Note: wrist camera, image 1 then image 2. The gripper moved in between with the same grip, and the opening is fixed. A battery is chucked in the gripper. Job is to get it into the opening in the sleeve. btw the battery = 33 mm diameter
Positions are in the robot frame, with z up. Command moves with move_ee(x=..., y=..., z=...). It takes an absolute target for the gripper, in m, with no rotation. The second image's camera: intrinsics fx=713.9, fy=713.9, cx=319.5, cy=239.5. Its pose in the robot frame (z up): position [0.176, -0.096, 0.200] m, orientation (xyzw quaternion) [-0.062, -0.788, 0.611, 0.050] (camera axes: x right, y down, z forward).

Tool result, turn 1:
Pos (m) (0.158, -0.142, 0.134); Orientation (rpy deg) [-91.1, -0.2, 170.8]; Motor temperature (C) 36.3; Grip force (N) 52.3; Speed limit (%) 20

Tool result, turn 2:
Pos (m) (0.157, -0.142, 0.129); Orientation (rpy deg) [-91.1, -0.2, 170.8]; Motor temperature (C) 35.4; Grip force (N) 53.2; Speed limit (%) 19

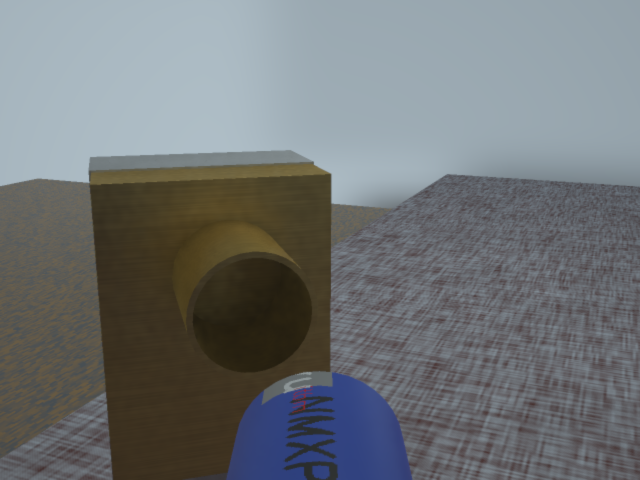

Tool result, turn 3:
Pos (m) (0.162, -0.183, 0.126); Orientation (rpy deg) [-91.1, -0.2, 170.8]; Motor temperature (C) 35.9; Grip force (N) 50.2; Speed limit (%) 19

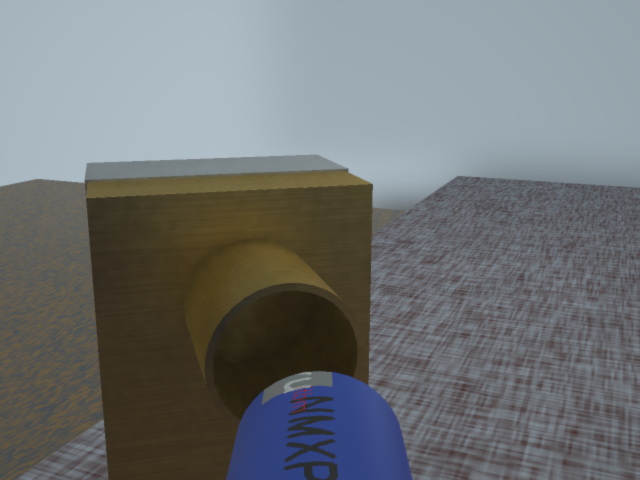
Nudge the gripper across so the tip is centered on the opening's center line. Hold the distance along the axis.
move_ee(x=0.161, y=-0.183, z=0.131)

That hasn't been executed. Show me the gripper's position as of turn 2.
(0.157, -0.142, 0.129)

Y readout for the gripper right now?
-0.183
